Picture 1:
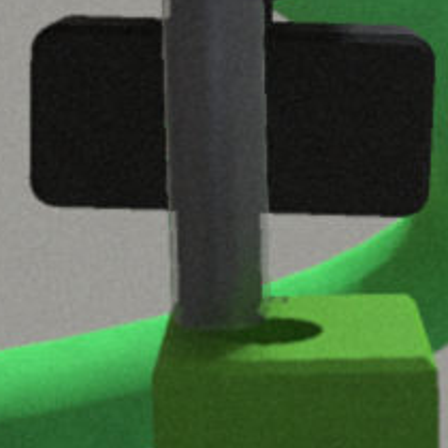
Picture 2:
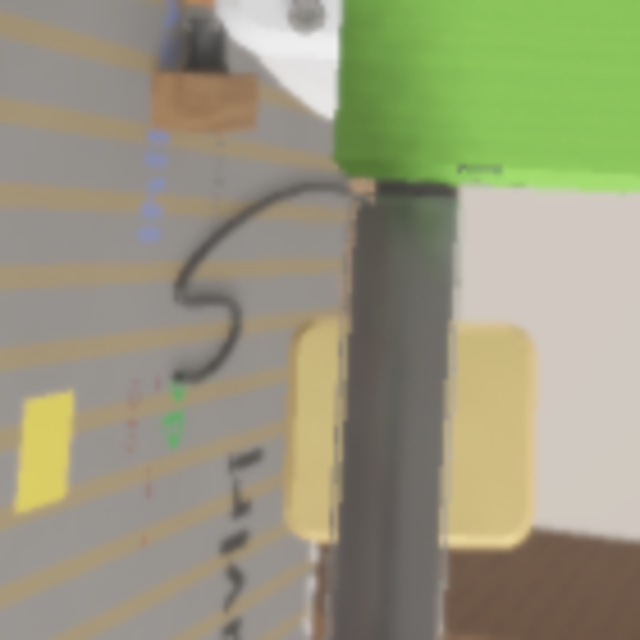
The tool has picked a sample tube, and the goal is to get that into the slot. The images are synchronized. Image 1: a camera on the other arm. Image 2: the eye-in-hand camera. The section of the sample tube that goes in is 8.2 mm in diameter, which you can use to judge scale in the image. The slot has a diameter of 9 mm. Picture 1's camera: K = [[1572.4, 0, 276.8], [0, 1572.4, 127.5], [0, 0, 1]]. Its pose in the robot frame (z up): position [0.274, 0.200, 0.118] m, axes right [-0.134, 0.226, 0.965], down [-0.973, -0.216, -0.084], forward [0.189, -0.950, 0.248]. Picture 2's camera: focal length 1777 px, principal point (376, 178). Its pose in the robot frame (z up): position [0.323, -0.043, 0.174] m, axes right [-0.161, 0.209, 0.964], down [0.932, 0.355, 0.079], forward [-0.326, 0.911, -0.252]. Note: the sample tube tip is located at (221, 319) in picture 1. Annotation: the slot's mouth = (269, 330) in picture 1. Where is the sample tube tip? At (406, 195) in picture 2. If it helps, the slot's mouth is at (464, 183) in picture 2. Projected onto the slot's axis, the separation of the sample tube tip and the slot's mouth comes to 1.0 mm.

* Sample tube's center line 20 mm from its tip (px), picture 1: (214, 81)
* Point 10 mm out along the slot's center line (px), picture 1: (266, 213)
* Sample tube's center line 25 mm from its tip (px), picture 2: (387, 554)
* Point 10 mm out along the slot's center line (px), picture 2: (456, 326)
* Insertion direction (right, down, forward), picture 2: [0.05, -1.00, 0.01]
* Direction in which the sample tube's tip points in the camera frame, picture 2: [0.05, -1.00, 0.01]
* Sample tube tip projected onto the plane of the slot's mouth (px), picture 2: (407, 180)
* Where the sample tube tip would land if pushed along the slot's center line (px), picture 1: (221, 331)
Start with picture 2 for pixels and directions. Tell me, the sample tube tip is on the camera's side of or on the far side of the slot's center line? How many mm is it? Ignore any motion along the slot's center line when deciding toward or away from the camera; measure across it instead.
Camera's side, 0.2 mm
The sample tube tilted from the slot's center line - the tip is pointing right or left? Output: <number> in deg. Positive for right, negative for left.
0.0
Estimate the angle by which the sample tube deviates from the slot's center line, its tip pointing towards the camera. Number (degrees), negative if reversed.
0.0
